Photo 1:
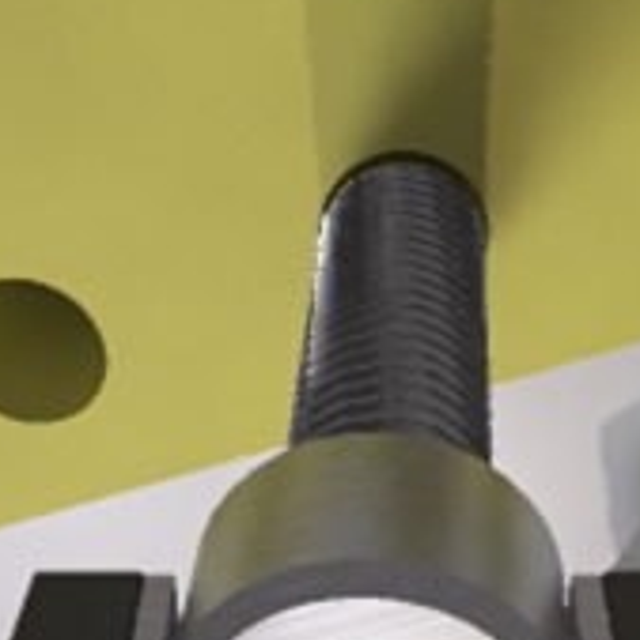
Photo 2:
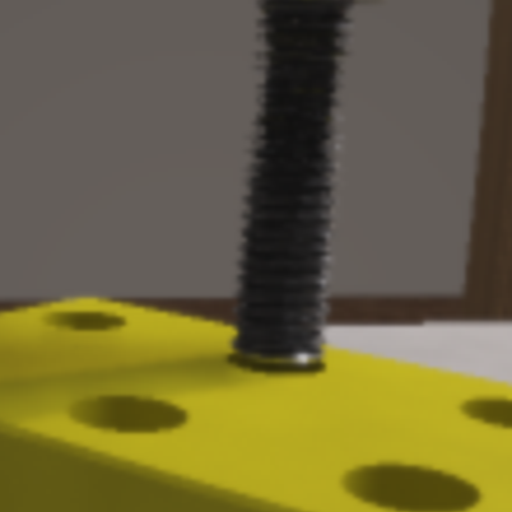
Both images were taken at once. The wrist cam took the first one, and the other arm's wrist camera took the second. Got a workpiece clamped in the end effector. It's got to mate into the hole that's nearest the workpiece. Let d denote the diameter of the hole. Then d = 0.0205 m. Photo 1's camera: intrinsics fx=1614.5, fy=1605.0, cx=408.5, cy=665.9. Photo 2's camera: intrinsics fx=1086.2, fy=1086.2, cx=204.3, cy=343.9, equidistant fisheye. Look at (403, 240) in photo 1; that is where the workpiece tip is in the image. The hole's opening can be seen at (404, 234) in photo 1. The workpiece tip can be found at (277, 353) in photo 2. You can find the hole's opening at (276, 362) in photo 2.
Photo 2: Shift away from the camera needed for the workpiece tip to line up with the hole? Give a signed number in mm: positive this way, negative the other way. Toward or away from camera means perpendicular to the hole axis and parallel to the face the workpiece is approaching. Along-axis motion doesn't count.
0.0

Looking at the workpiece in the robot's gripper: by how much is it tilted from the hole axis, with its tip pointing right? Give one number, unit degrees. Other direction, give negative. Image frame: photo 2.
0

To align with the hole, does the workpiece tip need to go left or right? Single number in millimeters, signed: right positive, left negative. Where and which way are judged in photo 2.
0.0

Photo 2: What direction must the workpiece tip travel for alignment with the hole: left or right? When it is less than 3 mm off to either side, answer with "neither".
neither
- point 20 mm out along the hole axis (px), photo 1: (399, 307)
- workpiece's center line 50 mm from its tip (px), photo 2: (298, 106)
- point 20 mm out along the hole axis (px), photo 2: (284, 265)
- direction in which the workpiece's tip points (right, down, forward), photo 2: [-0.07, 0.97, 0.23]
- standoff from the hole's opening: 1.9 mm
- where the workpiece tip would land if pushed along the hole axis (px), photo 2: (276, 362)
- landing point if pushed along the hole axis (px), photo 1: (404, 234)
